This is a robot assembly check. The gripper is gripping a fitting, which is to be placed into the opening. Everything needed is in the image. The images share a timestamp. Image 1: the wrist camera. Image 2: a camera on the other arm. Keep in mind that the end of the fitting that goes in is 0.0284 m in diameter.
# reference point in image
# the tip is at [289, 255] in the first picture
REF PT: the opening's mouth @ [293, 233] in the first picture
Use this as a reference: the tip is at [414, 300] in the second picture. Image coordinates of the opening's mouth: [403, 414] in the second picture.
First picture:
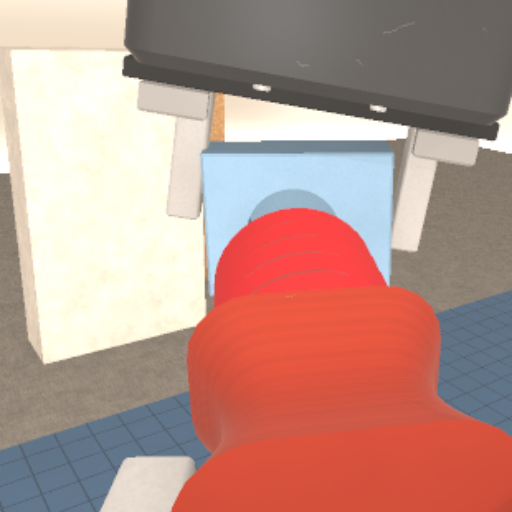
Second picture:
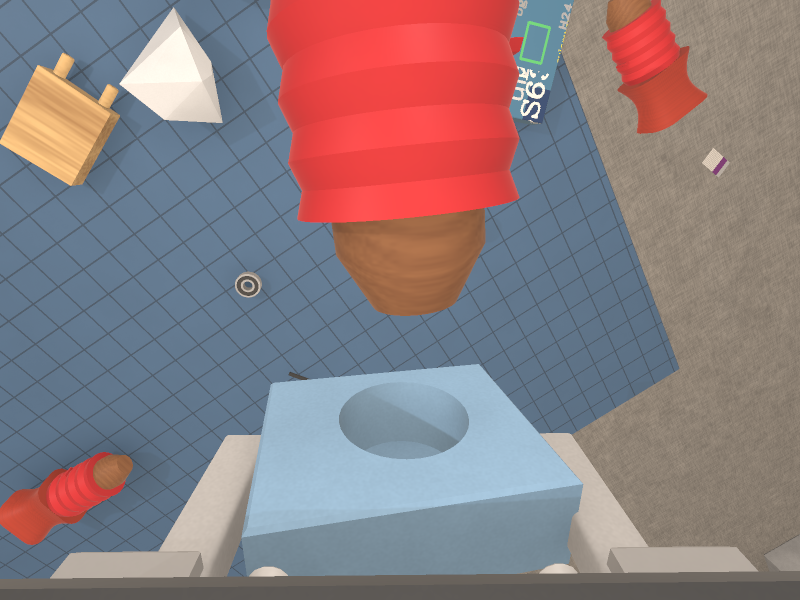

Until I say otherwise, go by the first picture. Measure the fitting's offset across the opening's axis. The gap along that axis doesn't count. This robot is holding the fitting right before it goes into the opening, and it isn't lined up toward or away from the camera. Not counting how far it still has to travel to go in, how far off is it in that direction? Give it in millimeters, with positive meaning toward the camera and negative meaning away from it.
+3.9 mm
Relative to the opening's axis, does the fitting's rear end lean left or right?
Right
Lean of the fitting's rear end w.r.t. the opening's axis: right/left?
Right
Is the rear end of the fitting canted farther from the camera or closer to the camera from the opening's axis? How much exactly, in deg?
Farther, 1.1°
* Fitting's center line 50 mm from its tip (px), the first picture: [311, 348]
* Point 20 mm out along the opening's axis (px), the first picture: [293, 256]
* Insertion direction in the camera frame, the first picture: [-0.09, -0.32, 0.94]
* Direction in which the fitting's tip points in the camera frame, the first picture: [-0.18, -0.34, 0.92]
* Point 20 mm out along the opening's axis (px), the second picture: [404, 334]
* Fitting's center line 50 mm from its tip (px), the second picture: [389, 10]
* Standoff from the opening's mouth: 28.9 mm
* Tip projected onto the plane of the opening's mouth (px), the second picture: [412, 424]
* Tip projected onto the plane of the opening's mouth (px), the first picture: [290, 222]
